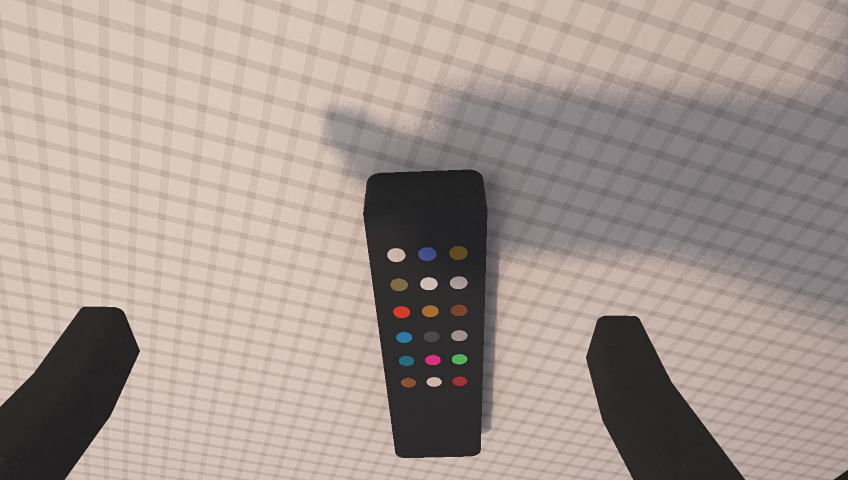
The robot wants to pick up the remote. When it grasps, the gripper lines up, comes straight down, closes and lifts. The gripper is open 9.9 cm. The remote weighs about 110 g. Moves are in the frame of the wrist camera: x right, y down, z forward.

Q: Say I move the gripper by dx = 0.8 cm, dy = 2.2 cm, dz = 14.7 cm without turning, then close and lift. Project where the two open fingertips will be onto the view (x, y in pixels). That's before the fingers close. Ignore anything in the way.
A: (301, 333) and (521, 336)

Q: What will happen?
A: It's held firmly, and lifts cleanly.

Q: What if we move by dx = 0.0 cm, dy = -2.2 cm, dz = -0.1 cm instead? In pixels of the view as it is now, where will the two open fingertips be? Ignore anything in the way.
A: (131, 229) and (591, 238)

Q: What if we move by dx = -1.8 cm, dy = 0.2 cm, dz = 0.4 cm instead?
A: (59, 339) and (504, 346)
